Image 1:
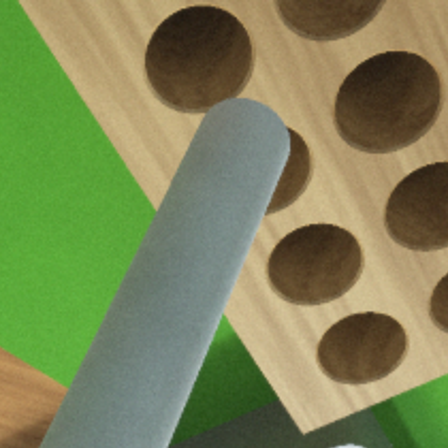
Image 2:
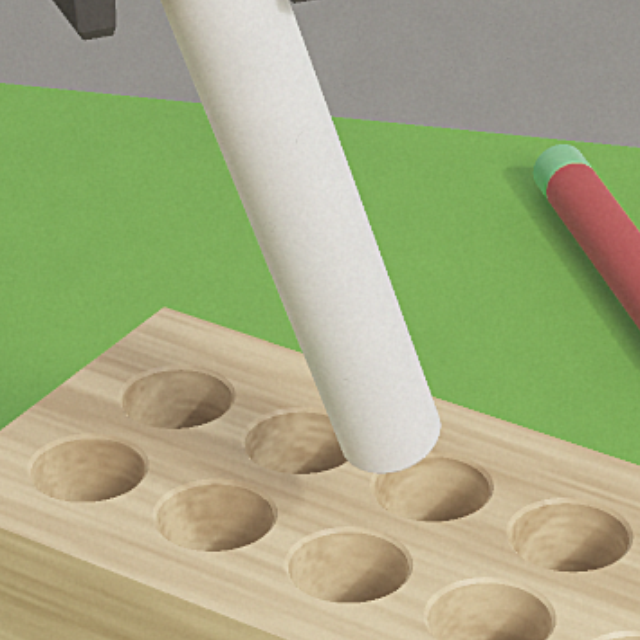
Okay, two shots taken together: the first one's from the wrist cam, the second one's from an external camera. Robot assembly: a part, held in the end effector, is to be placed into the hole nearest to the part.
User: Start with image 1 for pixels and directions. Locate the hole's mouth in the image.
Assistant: (198, 60)

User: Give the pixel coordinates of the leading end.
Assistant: (245, 137)

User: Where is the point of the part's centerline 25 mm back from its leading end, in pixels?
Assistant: (199, 238)

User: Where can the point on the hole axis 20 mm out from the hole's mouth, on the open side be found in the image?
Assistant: (206, 124)

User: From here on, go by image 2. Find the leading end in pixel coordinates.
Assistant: (392, 439)

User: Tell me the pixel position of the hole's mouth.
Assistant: (348, 564)

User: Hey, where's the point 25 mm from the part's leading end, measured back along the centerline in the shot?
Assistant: (345, 314)

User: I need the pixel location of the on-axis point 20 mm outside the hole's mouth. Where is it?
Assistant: (348, 448)

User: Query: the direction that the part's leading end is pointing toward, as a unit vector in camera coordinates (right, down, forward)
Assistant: [0.27, 0.65, 0.71]

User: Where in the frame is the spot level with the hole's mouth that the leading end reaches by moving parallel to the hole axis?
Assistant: (391, 559)

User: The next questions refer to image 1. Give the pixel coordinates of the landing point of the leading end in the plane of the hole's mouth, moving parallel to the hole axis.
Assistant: (234, 70)

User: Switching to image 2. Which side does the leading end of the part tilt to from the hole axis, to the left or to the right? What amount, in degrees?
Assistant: Right, 15 deg

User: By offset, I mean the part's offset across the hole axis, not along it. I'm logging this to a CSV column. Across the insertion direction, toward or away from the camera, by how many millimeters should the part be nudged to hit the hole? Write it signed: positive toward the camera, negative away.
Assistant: 1.2

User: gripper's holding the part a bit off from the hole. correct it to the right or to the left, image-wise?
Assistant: to the left

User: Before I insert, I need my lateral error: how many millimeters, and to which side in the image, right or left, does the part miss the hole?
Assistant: 6.2 mm, right

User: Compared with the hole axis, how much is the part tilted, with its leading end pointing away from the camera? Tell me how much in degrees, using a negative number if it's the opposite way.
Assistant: 13

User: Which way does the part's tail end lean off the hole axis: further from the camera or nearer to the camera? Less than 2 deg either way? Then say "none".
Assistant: Nearer

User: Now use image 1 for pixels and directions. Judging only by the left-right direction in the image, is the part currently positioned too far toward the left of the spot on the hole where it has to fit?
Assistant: No

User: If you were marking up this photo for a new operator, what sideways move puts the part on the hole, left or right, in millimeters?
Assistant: Left, 5.6 mm
